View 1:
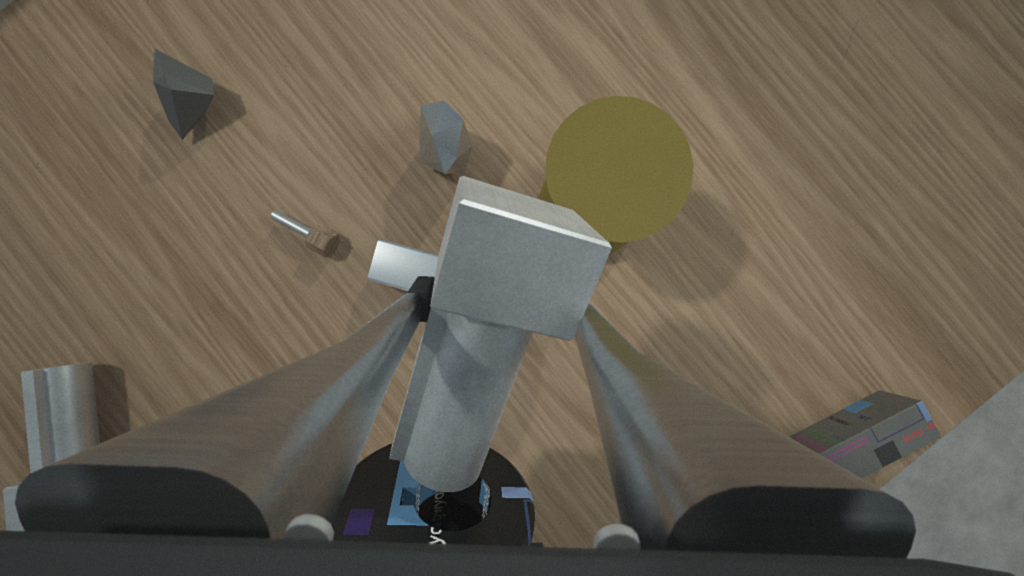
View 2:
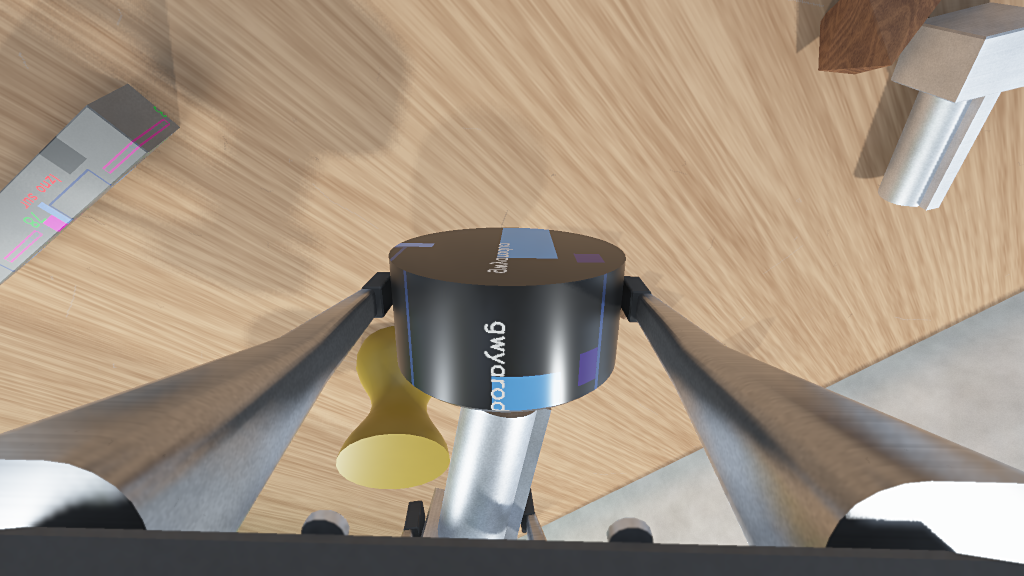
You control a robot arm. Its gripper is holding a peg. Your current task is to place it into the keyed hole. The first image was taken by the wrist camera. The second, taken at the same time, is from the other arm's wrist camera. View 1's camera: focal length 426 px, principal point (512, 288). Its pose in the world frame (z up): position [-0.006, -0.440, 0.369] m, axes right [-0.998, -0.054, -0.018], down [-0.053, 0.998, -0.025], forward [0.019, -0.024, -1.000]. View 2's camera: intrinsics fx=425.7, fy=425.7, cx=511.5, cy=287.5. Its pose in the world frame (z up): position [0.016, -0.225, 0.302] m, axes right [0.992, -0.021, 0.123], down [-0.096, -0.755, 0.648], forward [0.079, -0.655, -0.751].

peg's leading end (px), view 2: (502, 394)

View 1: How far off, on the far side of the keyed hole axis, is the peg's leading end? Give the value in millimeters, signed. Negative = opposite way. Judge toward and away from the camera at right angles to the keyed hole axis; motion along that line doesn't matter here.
-0.5

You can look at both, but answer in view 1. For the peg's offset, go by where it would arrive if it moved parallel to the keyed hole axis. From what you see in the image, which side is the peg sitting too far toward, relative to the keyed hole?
The left

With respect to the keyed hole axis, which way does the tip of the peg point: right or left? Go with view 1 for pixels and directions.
left

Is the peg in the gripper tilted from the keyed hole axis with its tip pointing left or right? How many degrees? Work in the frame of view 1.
left, 11°

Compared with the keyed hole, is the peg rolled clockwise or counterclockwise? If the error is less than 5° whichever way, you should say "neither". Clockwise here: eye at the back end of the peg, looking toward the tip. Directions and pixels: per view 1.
neither
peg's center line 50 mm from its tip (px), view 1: (477, 355)
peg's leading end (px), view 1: (443, 459)
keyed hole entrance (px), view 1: (452, 497)
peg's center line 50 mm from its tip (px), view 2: (480, 489)
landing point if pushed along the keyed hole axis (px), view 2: (502, 350)
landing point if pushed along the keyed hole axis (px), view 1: (439, 497)
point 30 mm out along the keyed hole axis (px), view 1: (458, 439)
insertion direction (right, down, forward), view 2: [0.01, -0.95, -0.32]
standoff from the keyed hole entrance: 20.3 mm

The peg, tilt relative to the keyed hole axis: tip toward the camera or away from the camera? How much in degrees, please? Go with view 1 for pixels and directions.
away, 1°

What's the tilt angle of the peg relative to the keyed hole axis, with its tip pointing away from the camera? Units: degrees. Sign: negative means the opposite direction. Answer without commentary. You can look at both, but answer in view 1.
1
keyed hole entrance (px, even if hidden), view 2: (488, 350)
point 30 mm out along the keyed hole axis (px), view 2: (489, 413)
